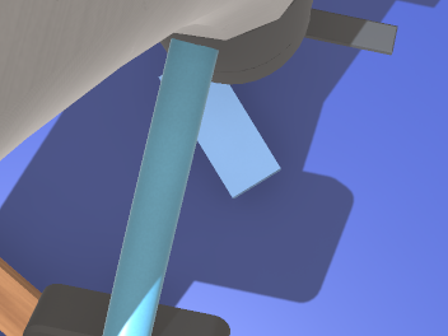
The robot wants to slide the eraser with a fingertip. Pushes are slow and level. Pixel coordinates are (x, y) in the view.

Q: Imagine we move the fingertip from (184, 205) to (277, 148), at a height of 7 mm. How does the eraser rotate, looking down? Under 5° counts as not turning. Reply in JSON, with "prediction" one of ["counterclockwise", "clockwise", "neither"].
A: {"prediction": "counterclockwise"}
